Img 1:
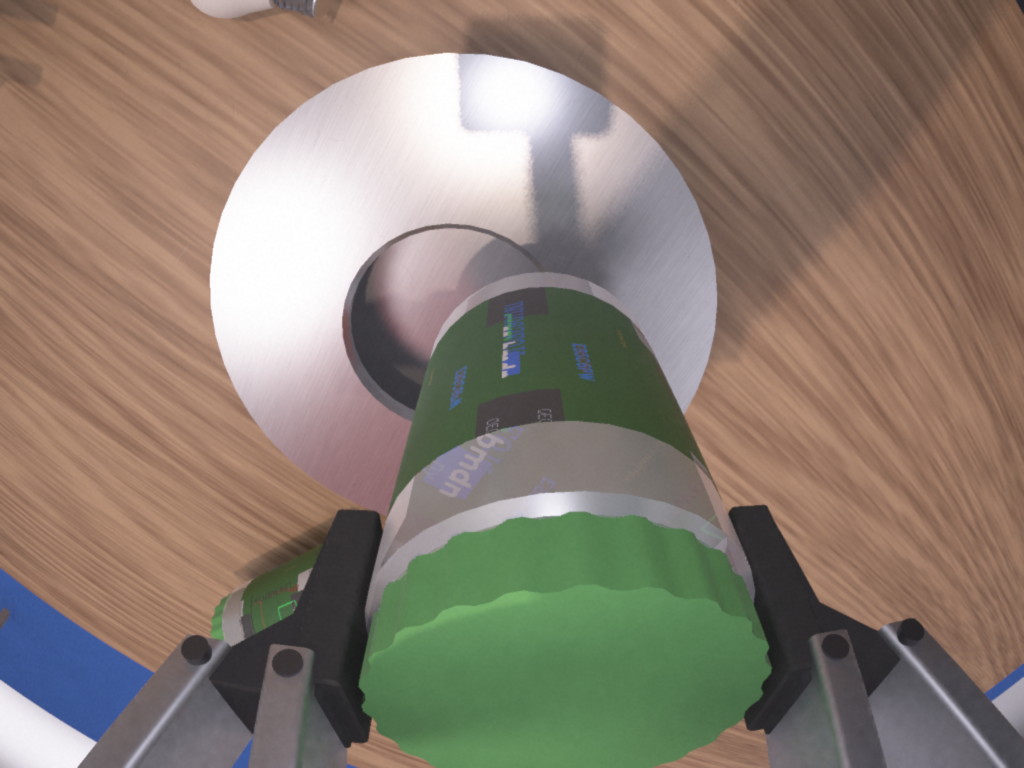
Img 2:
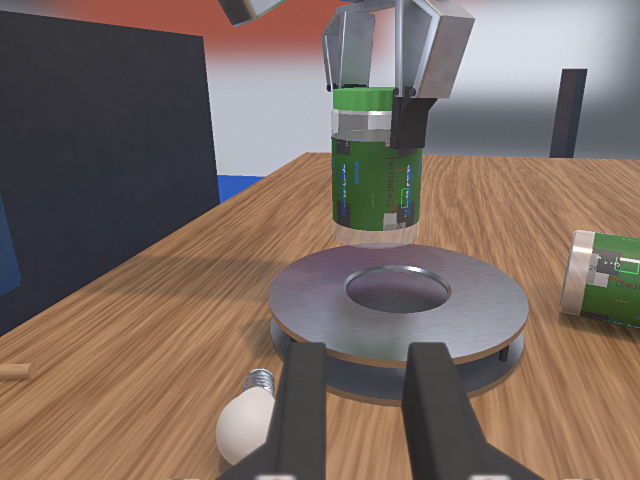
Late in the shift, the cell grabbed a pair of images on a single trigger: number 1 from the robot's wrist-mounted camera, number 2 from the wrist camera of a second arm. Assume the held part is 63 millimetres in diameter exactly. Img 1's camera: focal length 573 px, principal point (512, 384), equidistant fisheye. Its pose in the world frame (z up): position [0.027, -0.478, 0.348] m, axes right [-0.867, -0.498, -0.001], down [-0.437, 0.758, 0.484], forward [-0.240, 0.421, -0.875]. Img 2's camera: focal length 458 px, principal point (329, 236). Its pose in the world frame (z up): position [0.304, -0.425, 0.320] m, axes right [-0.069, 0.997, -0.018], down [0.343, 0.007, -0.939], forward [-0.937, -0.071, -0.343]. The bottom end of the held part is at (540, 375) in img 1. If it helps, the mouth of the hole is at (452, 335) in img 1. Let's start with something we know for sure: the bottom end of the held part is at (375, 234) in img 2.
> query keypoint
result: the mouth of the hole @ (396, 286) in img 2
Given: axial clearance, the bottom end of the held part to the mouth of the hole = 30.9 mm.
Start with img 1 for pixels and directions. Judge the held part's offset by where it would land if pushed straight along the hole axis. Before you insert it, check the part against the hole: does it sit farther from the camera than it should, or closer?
Closer
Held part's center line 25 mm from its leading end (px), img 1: (545, 423)
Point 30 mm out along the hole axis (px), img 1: (442, 378)
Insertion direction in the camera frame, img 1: [0.00, -0.48, 0.87]
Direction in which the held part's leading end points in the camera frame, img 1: [0.00, -0.48, 0.87]
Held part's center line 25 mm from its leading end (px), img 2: (375, 201)
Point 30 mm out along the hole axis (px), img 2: (397, 247)
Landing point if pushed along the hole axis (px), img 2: (374, 272)
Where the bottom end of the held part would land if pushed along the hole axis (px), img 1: (536, 331)

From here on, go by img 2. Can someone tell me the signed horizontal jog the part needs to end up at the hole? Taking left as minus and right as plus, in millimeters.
+16.4 mm

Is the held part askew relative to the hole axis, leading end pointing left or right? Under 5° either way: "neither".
neither
